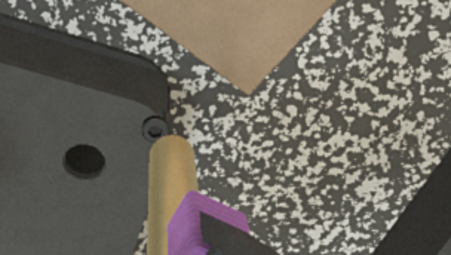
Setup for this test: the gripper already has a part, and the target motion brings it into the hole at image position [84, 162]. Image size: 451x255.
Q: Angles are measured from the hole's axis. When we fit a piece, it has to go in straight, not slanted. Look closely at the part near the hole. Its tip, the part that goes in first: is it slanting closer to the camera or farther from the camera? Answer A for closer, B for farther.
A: B
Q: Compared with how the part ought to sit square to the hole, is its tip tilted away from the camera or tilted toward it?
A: Away from the camera
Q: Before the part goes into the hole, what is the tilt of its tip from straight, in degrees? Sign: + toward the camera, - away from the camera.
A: -8°
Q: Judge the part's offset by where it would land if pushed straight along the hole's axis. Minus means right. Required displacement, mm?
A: 20 mm
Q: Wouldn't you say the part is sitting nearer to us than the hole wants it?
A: Yes
